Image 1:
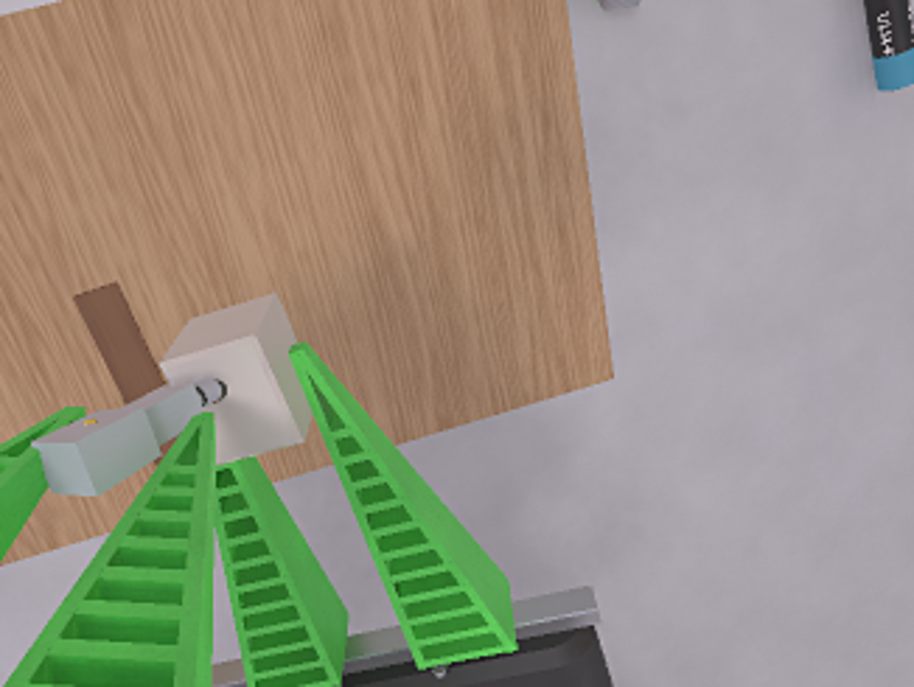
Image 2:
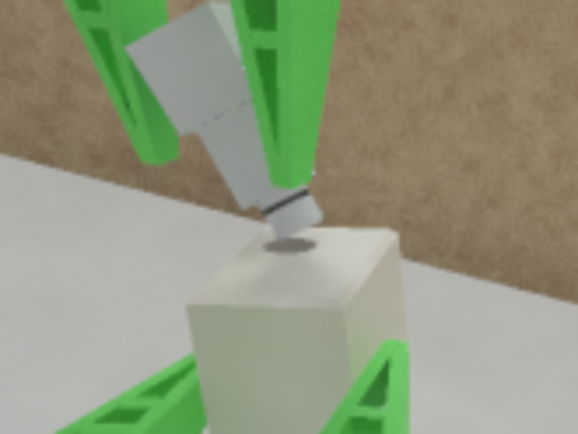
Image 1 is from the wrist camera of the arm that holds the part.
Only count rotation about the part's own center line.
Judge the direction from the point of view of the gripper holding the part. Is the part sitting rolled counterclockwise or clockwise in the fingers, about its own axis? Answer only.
counterclockwise
